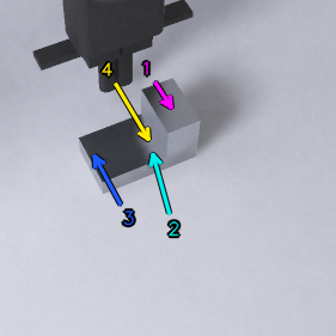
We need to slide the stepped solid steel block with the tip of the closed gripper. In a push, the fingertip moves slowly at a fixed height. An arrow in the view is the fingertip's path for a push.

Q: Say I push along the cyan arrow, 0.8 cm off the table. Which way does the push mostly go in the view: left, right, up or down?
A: up

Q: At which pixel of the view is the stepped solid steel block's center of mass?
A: (149, 135)

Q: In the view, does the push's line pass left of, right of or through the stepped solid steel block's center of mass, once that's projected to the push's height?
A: Through it

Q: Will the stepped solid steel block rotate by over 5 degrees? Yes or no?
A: No
